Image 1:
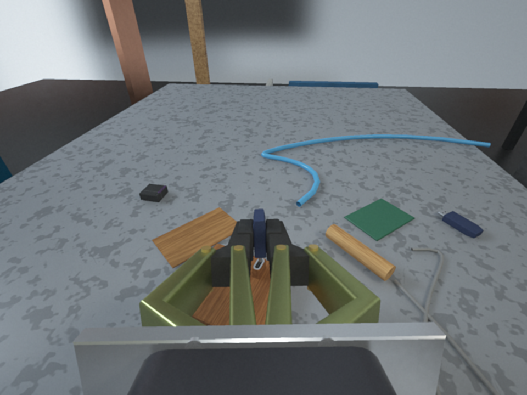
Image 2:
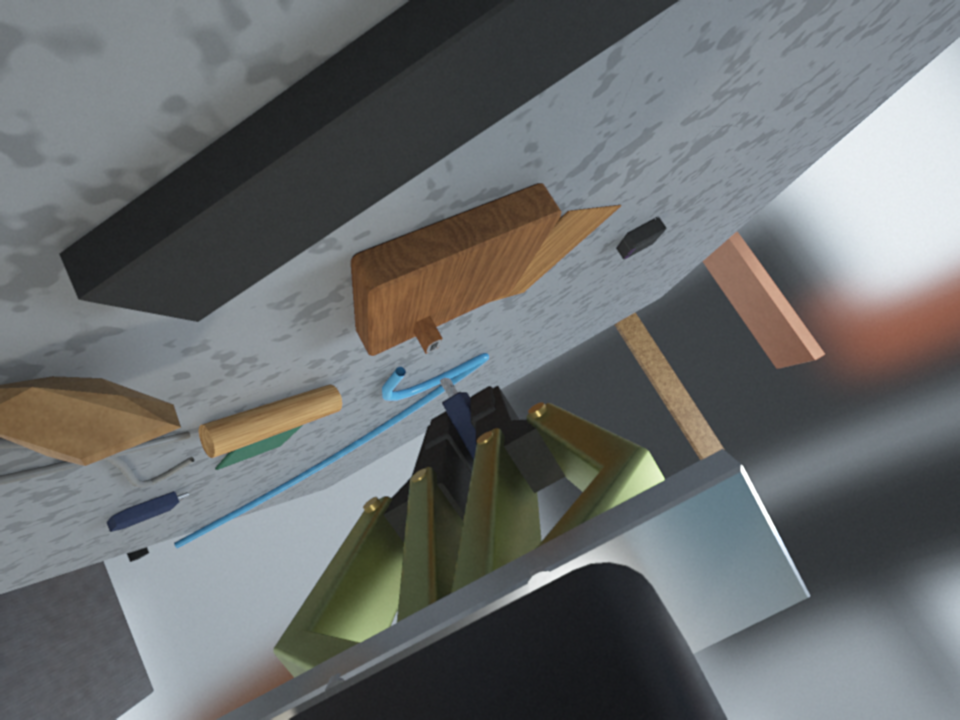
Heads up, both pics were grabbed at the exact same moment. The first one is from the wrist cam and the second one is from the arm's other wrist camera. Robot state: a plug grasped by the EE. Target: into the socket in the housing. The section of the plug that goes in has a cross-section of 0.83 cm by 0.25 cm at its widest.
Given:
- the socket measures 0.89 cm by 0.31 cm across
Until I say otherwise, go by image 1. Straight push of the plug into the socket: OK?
No. Twist the plug 25.5 deg clockwise, as seen from its back end. Shift the plug 1 mm left and 6 mm away from the camera. Then push it straight in.
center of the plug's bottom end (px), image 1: (260, 257)
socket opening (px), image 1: (258, 263)
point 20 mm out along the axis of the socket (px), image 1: (258, 243)
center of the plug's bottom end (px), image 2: (444, 379)
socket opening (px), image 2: (433, 346)
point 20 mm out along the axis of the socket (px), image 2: (460, 394)
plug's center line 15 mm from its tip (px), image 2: (466, 417)
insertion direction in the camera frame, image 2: [-0.49, -0.85, 0.17]
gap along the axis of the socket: 13 mm
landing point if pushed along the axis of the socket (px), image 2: (426, 346)
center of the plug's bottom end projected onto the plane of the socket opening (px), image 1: (260, 270)
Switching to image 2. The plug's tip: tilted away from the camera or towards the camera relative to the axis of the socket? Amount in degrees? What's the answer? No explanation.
0.1 deg towards
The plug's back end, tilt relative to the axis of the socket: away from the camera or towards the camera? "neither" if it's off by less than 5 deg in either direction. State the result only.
neither
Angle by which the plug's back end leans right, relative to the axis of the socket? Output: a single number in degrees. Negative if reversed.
+0.8
